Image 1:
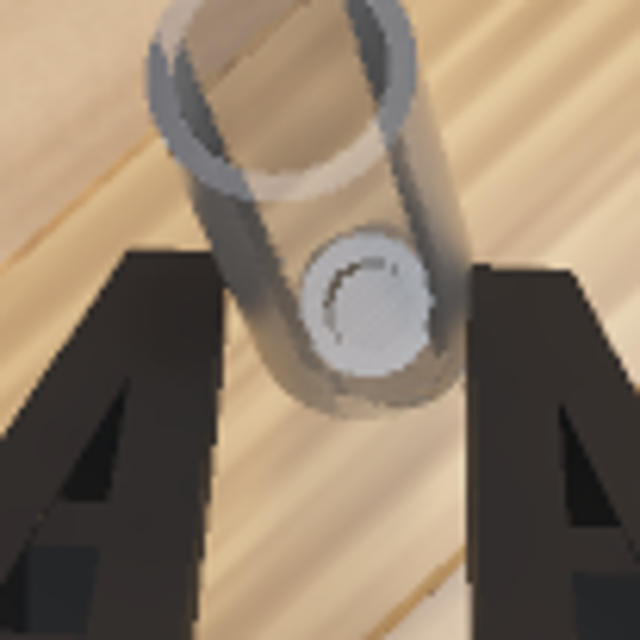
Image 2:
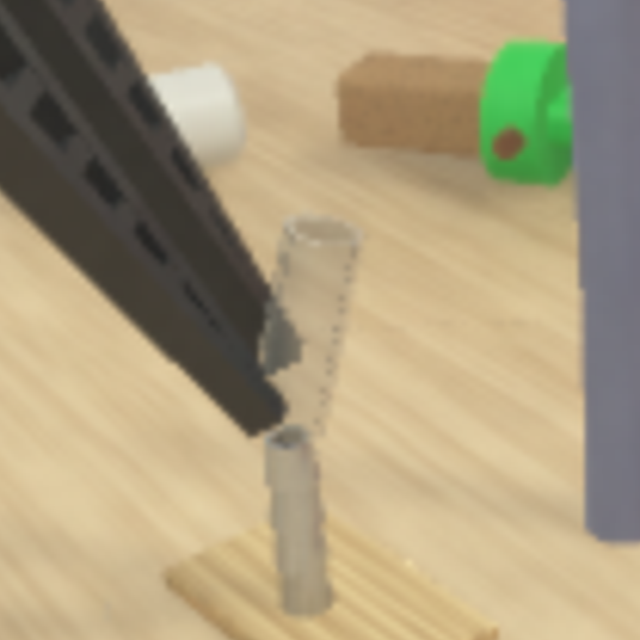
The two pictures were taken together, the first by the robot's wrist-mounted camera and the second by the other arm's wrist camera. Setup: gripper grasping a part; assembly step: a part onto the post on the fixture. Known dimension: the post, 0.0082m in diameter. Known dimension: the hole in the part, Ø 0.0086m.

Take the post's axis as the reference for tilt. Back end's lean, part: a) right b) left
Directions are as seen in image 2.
a

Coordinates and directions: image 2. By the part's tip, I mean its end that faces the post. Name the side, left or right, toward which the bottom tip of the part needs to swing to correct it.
right
